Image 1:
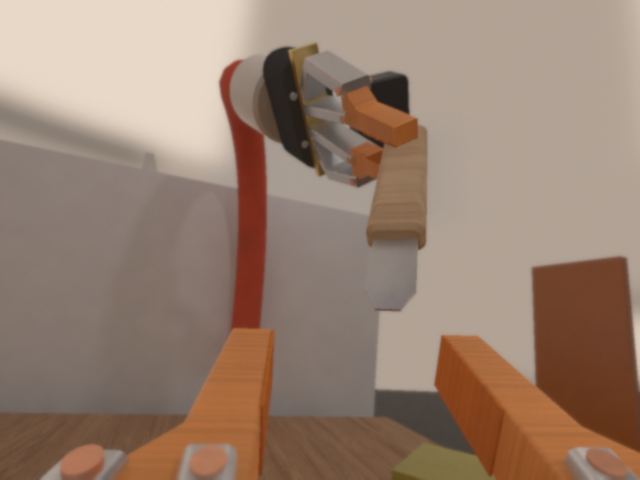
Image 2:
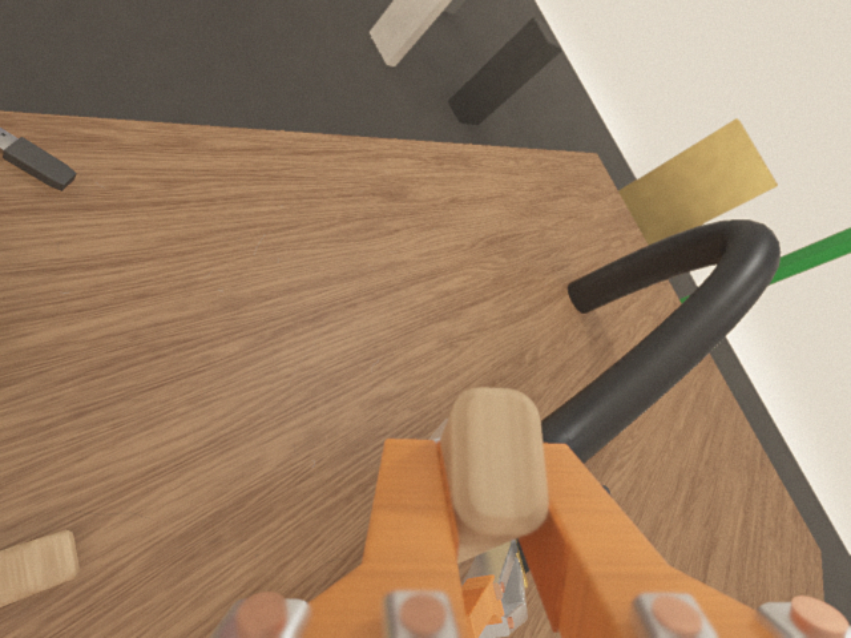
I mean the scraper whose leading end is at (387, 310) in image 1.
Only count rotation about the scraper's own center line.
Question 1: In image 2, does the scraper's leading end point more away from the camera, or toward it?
Away
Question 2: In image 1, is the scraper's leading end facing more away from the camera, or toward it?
Toward
